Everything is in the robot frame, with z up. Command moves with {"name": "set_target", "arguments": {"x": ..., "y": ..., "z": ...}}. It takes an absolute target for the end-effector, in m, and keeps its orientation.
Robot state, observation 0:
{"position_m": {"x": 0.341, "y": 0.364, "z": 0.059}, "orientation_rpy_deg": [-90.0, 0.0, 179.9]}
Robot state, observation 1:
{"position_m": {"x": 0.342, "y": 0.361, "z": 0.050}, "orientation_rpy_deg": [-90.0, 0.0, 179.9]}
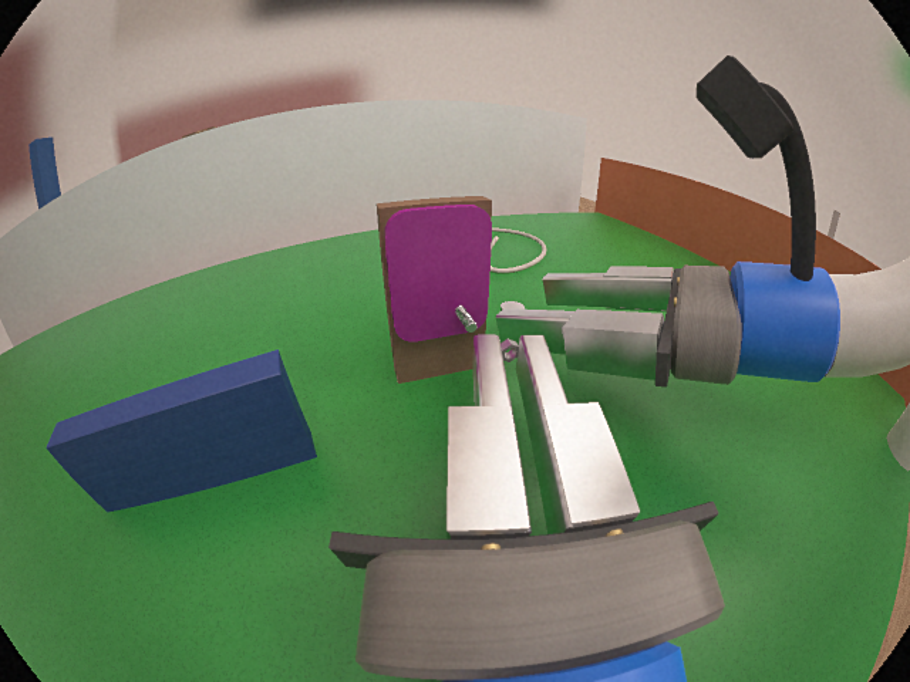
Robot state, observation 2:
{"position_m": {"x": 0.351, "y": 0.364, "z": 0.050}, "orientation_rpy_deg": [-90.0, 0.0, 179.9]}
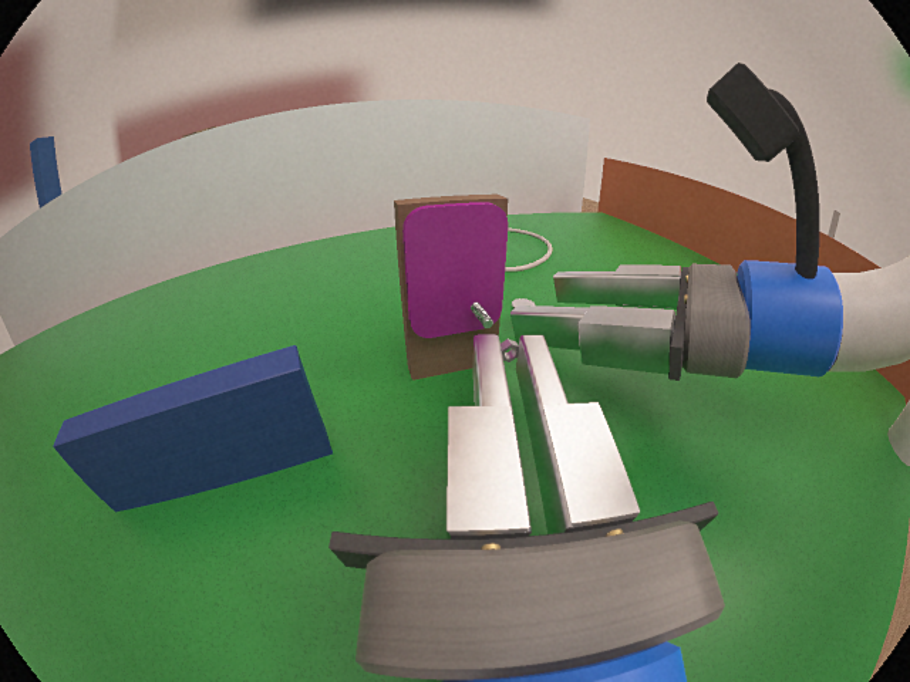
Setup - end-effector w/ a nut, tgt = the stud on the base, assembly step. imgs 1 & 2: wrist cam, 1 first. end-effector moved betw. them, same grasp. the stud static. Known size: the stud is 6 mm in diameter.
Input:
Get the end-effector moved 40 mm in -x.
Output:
{"name": "set_target", "arguments": {"x": 0.311, "y": 0.364, "z": 0.050}}
